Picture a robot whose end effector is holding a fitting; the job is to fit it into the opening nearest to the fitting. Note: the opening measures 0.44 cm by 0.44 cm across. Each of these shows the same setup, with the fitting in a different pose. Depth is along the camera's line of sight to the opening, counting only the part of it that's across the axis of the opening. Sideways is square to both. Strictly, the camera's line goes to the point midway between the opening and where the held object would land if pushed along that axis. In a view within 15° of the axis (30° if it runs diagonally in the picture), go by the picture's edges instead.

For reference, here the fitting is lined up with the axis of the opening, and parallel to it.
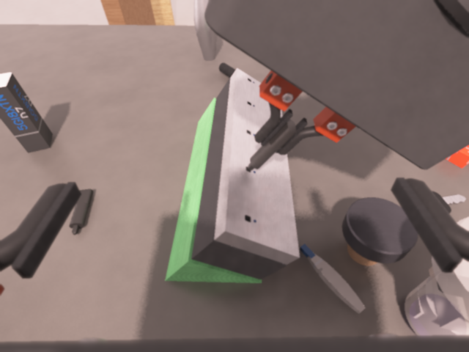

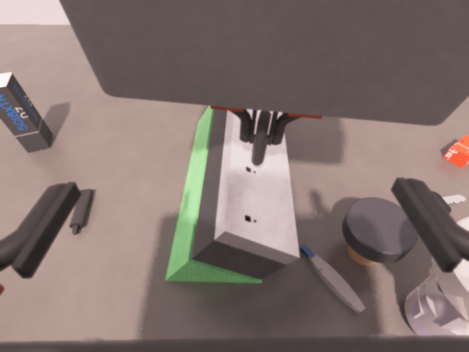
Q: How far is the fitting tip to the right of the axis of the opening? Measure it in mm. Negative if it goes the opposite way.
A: 1.7
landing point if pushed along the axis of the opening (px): (250, 170)
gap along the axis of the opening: 7.1 mm

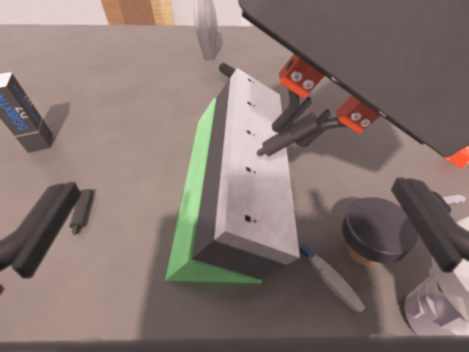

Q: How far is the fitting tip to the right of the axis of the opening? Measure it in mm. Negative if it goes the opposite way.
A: -2.9
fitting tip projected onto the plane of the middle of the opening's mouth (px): (248, 163)
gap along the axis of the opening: 10.9 mm

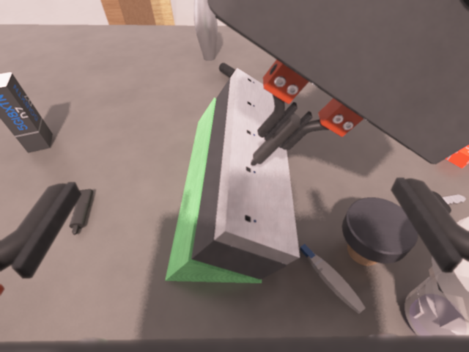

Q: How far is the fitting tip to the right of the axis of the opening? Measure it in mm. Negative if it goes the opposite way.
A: -0.8
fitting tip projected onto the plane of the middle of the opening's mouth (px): (246, 169)
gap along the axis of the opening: 5.8 mm

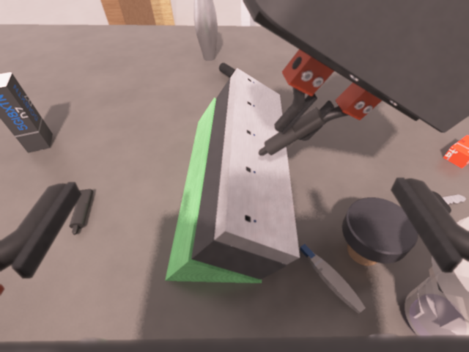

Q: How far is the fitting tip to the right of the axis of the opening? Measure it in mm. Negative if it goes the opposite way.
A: -2.1
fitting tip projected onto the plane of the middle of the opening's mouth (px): (245, 168)
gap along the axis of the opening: 16.2 mm

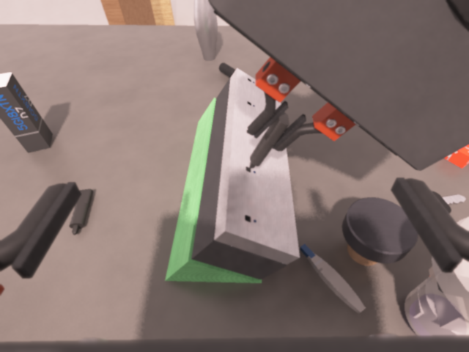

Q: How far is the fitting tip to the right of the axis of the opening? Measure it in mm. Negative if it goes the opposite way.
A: 0.0
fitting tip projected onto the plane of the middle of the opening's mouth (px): (248, 169)
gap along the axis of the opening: 2.8 mm

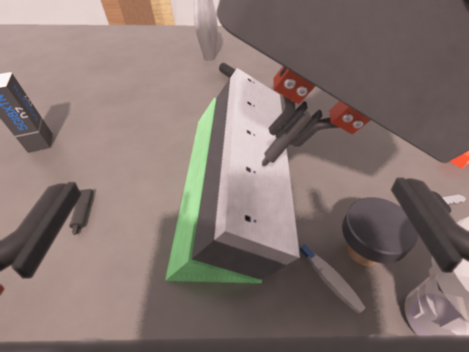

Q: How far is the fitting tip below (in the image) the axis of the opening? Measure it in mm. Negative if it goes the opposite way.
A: 4.9
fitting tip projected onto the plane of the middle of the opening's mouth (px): (255, 172)
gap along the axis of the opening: 9.1 mm

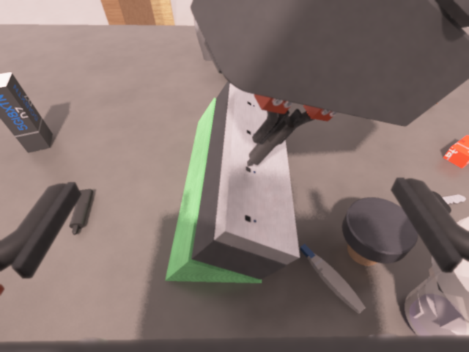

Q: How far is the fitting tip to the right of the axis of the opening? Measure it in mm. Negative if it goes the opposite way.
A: -2.1
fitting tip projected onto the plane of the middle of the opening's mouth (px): (248, 165)
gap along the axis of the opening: 0.2 mm
